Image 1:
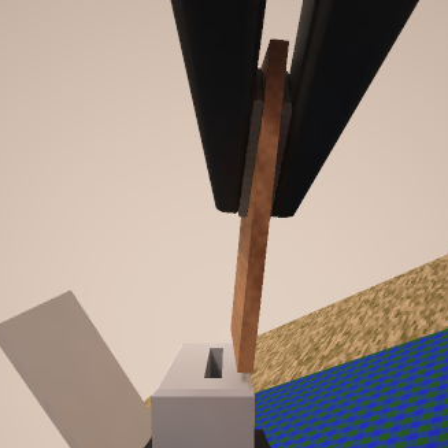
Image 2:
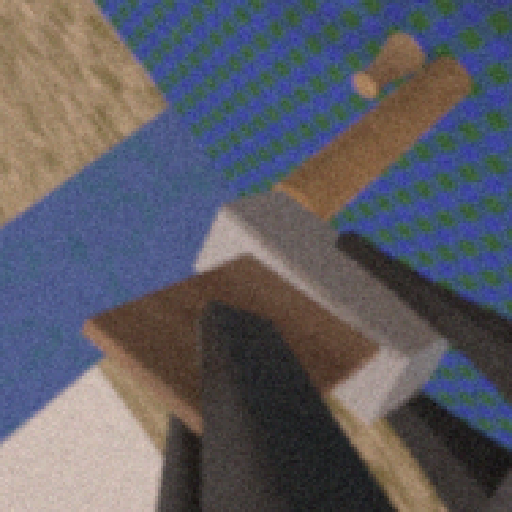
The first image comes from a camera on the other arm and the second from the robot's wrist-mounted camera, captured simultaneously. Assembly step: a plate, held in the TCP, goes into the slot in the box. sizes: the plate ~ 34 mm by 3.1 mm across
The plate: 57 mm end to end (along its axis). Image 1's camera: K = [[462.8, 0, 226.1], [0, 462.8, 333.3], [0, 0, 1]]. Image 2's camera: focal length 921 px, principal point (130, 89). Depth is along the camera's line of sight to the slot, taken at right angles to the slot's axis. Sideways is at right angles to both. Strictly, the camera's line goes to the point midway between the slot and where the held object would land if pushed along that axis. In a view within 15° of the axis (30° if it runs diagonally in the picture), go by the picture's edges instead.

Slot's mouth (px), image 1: (215, 360)
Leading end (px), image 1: (240, 348)
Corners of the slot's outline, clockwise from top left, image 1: (210, 347), (223, 347), (221, 378), (204, 378)
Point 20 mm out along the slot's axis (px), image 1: (214, 276)
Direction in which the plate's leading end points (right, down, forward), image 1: [-0.09, 0.96, 0.25]
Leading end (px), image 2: (309, 303)
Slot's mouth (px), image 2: (291, 304)
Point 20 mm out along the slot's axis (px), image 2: (236, 328)
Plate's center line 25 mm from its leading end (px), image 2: (252, 335)
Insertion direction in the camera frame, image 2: [0.69, -0.08, 0.72]
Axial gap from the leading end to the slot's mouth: 4 mm
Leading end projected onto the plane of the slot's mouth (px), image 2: (319, 298)
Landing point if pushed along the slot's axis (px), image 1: (239, 365)
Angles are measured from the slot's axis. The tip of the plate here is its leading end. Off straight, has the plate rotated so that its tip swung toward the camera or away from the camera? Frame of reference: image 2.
Away from the camera
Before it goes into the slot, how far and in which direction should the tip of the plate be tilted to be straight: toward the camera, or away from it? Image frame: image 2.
8° toward the camera
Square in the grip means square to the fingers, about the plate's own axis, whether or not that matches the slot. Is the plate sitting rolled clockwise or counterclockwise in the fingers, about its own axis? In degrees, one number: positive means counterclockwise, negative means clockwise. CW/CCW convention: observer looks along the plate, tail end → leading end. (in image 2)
0
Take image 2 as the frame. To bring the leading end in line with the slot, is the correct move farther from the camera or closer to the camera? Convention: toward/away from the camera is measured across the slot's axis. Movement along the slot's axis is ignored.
Farther
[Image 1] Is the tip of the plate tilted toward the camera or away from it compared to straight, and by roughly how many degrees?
Away from the camera, 6°
